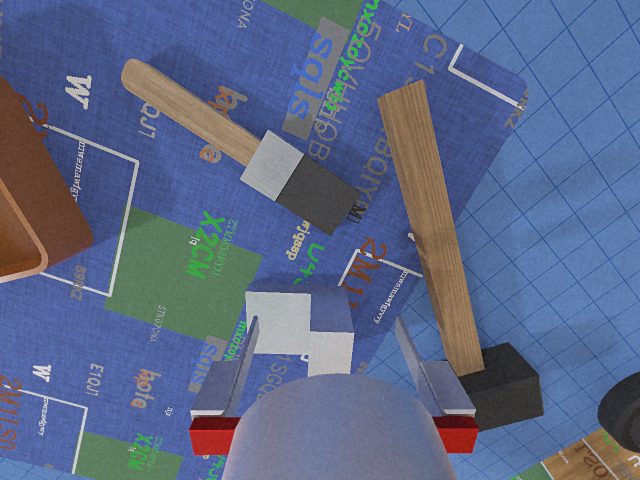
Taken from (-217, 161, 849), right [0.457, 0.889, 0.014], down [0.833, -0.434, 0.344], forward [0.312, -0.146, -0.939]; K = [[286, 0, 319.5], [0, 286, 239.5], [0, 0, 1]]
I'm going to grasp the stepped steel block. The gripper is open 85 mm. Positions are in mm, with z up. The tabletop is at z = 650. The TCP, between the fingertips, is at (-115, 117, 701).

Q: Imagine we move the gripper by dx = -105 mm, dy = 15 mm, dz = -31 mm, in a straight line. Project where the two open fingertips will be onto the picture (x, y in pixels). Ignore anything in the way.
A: (197, 153) and (339, 154)

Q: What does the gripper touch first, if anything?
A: Nothing

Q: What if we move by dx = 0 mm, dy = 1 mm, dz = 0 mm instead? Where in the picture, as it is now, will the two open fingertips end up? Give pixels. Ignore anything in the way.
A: (259, 324) and (396, 324)

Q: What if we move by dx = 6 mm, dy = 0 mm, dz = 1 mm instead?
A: (264, 333) and (399, 333)

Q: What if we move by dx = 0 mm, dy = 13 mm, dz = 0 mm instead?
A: (277, 316) and (415, 316)

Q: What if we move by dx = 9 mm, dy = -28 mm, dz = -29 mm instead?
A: (239, 324) and (354, 324)

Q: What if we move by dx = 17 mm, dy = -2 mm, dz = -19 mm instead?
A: (273, 326) and (394, 326)

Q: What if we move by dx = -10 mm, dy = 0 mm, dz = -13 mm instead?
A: (254, 301) and (384, 301)

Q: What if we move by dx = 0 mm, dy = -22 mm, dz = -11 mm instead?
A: (233, 327) and (360, 327)
